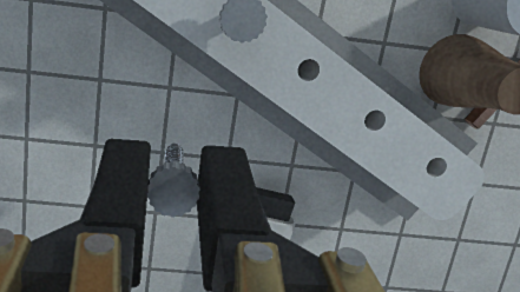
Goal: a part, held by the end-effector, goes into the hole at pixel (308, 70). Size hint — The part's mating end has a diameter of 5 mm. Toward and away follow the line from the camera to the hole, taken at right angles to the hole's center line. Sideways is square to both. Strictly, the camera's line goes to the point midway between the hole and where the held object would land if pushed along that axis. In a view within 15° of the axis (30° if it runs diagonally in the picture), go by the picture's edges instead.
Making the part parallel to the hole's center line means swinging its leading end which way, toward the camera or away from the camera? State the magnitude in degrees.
3 deg toward

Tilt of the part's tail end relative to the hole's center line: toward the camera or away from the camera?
Toward

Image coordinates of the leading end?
[174, 151]

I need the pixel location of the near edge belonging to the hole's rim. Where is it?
[303, 60]

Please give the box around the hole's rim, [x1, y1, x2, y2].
[297, 59, 319, 81]

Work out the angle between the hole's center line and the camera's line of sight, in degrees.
19

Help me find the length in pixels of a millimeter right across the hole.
3.5

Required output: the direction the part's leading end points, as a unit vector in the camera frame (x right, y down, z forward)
[-0.03, -0.25, 0.97]

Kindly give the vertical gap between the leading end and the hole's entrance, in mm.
5.9

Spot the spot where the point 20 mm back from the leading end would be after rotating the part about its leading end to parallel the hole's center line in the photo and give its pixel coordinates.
[175, 177]

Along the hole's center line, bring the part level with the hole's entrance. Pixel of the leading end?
[174, 144]
